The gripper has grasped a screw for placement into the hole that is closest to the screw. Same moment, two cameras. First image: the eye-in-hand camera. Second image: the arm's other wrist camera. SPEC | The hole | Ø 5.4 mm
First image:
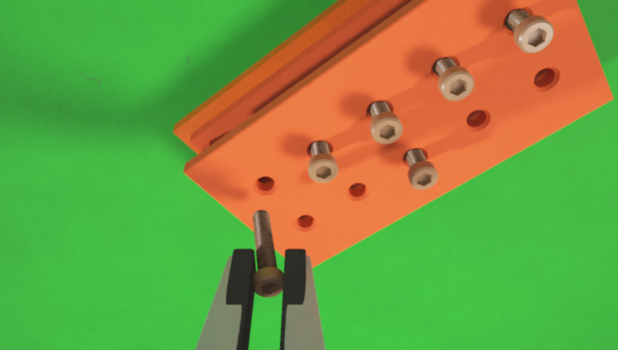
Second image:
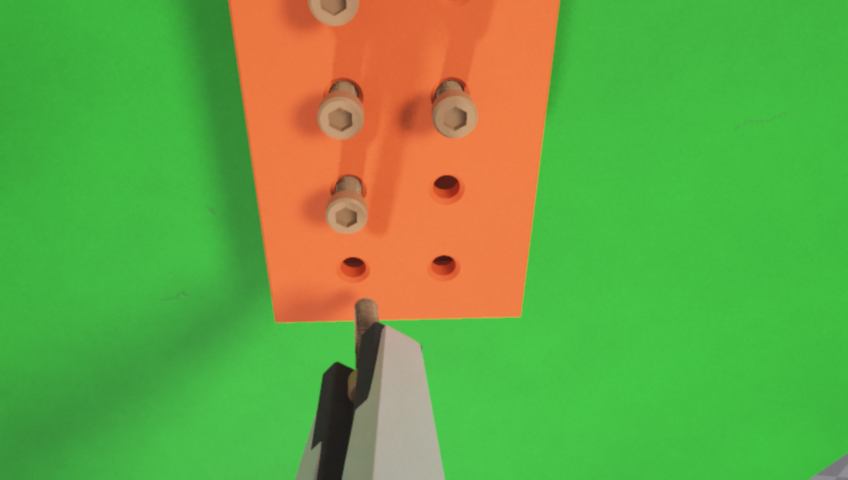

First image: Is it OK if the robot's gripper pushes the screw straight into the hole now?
Not yet. Tilt the screw's tail end 5 degrees left, pivoting on its tip. Move the screw 1.3 mm right and 4.6 mm towards the camera. Then slide it straight in.
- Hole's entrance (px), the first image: (265, 185)
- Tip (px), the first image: (261, 215)
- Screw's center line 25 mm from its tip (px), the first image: (269, 286)
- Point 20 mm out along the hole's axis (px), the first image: (265, 235)
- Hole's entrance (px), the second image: (353, 269)
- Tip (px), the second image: (365, 306)
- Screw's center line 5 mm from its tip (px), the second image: (366, 321)
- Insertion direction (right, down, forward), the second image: [-0.05, -0.56, 0.83]
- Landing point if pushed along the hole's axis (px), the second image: (366, 284)
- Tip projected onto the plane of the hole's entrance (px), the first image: (261, 198)
